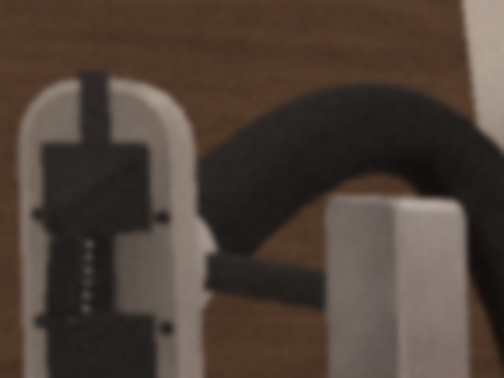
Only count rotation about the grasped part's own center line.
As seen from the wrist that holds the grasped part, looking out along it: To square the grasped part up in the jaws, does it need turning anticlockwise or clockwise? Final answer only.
Clockwise
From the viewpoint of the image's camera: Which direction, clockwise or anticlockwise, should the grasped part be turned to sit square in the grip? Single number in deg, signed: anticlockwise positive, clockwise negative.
6
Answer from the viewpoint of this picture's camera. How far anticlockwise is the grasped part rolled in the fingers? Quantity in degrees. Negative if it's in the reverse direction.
-6
